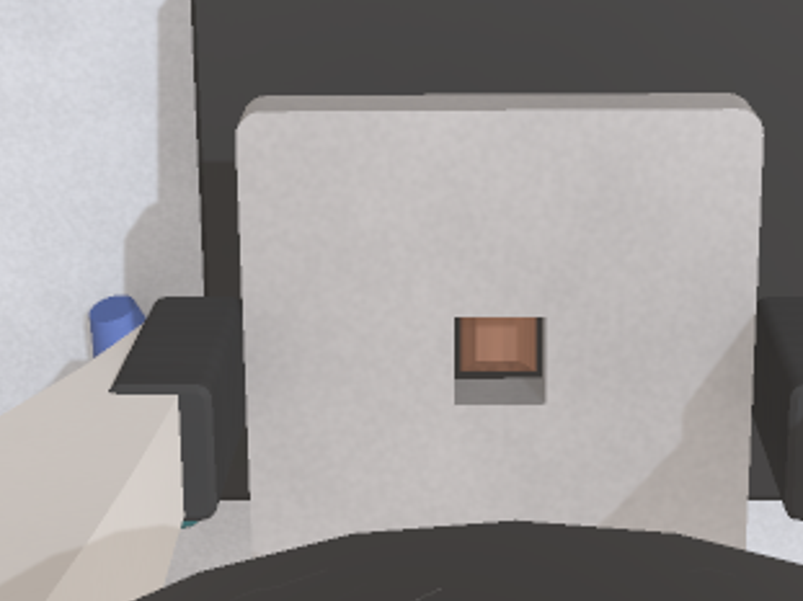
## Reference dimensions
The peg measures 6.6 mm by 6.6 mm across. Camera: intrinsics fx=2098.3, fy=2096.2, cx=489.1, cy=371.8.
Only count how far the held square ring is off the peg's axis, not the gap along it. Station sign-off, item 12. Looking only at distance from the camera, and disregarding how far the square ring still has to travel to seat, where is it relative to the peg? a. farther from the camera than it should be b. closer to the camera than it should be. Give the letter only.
b
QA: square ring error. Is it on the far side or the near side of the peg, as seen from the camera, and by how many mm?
Near side, 0.9 mm
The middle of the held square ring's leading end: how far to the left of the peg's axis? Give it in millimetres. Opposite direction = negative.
0.0
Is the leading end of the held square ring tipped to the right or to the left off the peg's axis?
left
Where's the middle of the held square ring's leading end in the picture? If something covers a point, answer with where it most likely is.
(497, 336)
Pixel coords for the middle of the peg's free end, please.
(498, 340)
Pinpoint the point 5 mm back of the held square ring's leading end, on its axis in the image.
(499, 354)
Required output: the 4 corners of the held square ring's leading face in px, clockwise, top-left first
(241, 95), (752, 92), (733, 558), (259, 564)
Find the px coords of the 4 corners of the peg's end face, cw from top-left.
(475, 319), (520, 319), (520, 361), (475, 361)
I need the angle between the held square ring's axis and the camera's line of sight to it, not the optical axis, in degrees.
18°
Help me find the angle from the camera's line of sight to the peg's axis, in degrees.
18°
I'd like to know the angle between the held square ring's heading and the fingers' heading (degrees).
2°
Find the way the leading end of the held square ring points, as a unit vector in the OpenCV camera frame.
[-0.03, -0.32, 0.95]
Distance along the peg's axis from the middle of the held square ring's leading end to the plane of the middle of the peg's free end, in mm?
1.6 mm
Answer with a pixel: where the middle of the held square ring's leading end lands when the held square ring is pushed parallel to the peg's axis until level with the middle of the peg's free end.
(497, 330)
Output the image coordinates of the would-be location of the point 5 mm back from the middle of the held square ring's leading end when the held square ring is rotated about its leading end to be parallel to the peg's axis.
(497, 354)
